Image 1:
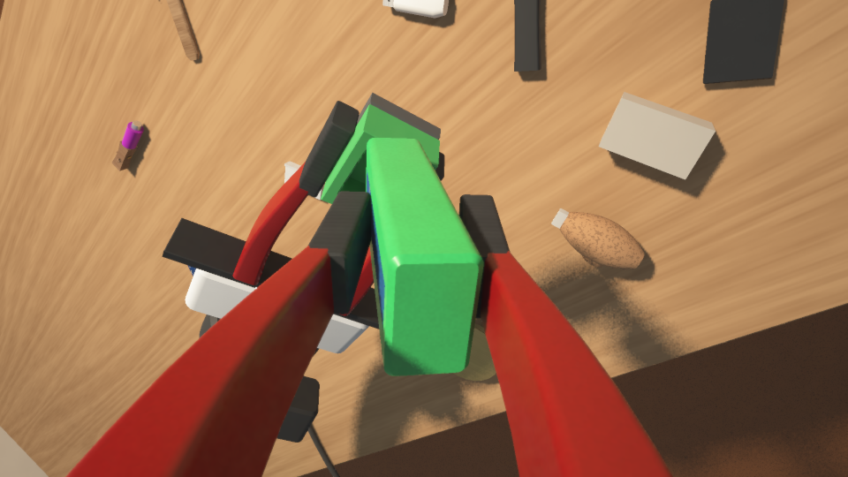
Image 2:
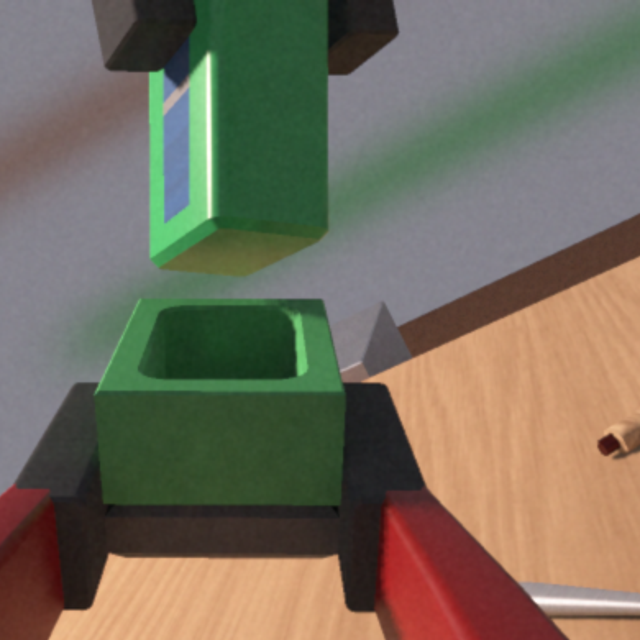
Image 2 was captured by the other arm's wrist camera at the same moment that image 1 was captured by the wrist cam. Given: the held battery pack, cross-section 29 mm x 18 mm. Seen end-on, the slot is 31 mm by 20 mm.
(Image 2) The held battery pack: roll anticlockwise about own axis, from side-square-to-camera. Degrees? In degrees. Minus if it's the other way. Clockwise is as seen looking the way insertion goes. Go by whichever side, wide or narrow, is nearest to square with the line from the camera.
23.5
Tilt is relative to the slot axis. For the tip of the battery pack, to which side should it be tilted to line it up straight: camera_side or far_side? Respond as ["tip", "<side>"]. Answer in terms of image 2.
["tip", "far_side"]
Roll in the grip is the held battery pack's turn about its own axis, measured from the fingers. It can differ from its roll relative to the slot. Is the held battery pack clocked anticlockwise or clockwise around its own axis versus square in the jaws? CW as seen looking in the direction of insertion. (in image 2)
clockwise
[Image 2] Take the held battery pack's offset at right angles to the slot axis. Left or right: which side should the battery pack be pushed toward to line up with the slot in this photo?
left
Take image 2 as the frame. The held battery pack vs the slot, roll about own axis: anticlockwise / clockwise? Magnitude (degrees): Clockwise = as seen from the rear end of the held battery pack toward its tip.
anticlockwise, 25.4 deg
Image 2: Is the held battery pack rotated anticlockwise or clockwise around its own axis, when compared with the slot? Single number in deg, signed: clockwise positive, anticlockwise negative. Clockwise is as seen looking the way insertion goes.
-25.4
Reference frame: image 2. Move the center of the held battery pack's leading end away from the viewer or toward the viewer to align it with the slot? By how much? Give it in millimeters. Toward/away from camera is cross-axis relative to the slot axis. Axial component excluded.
toward, 13.6 mm
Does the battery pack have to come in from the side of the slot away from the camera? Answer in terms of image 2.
Yes
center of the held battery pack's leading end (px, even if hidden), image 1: [392, 178]
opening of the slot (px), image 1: [376, 184]
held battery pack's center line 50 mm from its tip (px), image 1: [411, 247]
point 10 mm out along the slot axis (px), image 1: [372, 203]
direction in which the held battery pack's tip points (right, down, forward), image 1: [-0.16, -0.46, 0.88]
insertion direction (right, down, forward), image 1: [0.07, -0.77, 0.63]
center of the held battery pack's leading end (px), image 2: [233, 255]
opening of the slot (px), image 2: [226, 337]
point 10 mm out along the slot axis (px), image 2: [225, 265]
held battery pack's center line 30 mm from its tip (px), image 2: [233, 54]
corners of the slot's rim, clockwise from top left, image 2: [165, 306], [295, 306], [303, 378], [139, 377]
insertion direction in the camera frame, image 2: [0.00, 0.91, 0.42]
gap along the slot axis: 8.3 mm
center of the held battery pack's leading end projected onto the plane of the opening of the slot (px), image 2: [234, 309]
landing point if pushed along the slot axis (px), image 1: [394, 162]
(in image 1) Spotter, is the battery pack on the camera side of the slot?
Yes
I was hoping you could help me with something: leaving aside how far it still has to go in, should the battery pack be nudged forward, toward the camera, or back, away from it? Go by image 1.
back
